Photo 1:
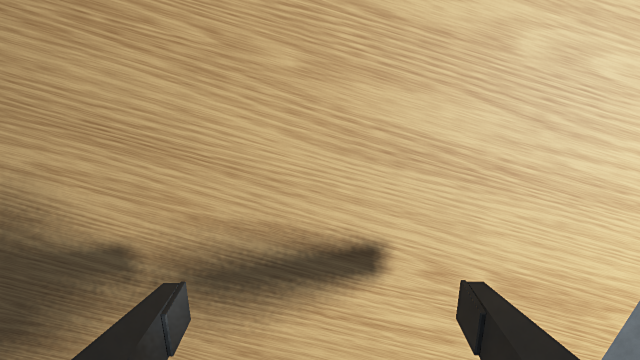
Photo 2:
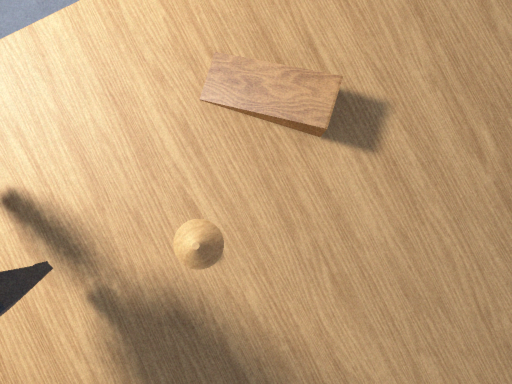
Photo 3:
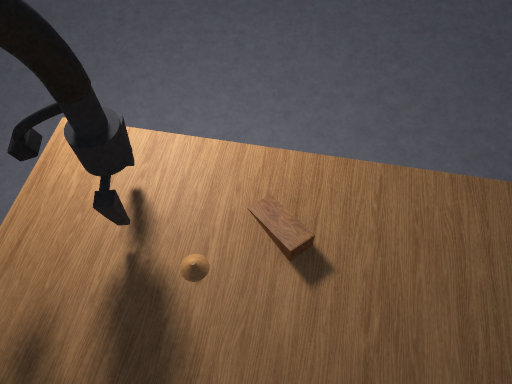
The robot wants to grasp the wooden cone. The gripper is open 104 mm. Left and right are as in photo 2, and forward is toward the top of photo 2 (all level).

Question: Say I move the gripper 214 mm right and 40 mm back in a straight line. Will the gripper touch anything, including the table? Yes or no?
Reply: No
